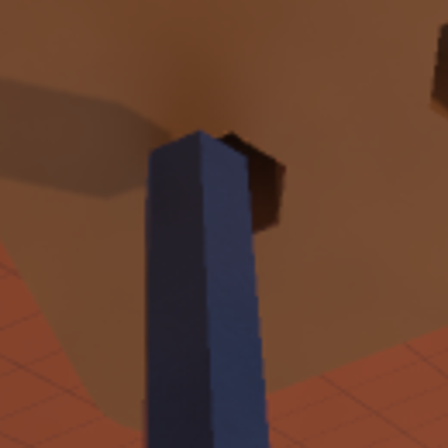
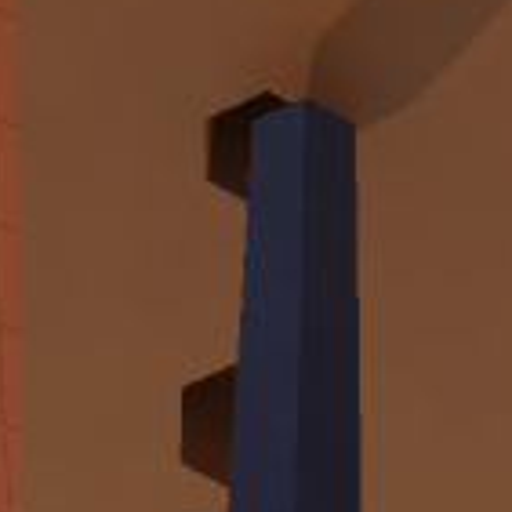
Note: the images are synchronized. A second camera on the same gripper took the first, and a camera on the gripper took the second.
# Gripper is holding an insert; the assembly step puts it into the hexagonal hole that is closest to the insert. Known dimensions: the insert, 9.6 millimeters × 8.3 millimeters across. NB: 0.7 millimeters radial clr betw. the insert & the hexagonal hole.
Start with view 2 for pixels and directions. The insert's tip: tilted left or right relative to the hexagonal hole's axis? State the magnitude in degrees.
0 degrees
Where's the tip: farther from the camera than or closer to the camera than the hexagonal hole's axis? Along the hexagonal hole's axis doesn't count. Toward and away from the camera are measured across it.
Closer
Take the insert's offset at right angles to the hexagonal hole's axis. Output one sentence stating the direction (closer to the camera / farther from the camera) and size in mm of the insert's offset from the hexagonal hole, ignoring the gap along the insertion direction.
The insert is 1.4 mm closer to the camera.
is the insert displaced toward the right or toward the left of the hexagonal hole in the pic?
toward the right
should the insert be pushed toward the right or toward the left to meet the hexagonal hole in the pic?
toward the left
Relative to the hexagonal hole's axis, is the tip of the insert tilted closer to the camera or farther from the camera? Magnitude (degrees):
Closer, 2 degrees
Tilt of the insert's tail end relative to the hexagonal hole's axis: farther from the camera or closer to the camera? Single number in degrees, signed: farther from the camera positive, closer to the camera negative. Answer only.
2
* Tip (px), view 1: [195, 179]
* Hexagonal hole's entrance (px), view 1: [224, 190]
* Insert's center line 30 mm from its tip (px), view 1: [203, 384]
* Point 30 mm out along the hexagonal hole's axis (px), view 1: [222, 398]
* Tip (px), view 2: [303, 148]
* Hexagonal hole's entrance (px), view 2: [266, 151]
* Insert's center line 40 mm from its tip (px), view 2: [295, 475]
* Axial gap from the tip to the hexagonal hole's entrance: 1.8 mm
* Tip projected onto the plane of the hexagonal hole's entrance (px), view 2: [303, 137]
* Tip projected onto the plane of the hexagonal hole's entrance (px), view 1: [196, 168]
